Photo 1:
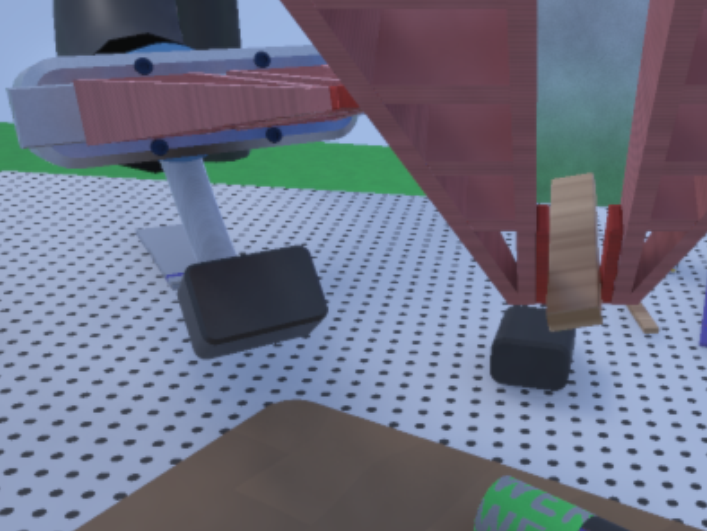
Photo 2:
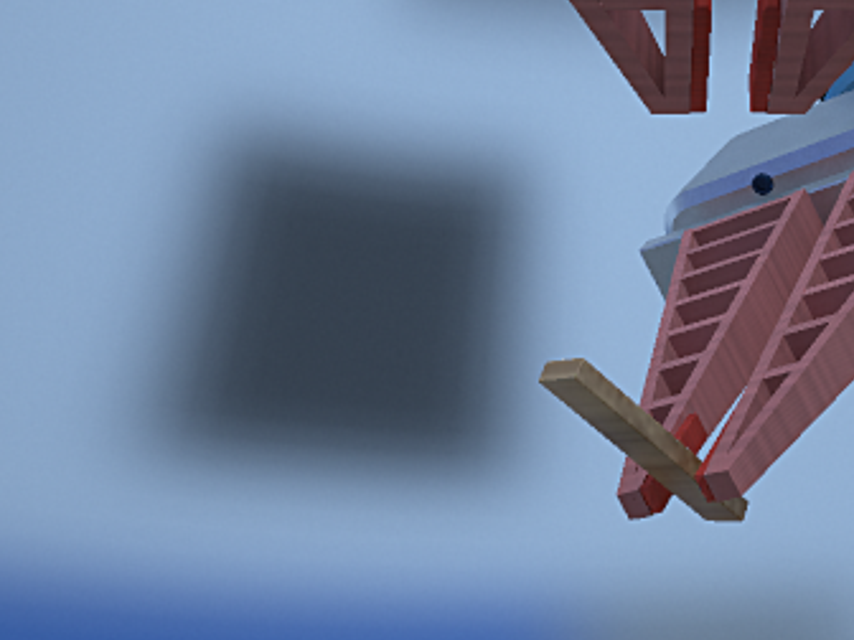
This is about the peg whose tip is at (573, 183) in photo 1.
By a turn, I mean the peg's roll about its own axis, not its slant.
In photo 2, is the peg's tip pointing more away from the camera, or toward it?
toward

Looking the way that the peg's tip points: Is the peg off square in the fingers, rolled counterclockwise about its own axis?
yes

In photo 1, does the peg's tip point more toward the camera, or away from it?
away
